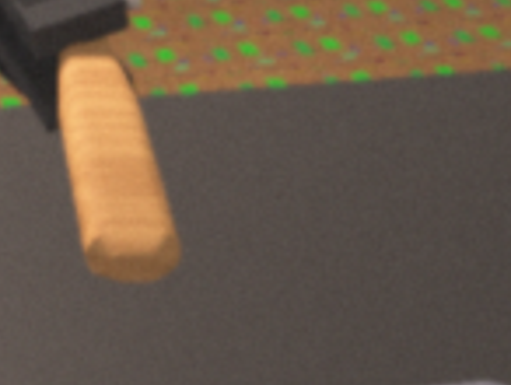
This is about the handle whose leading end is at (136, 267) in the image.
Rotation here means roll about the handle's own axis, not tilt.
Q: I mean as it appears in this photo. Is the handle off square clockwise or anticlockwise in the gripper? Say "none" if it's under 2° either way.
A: Clockwise
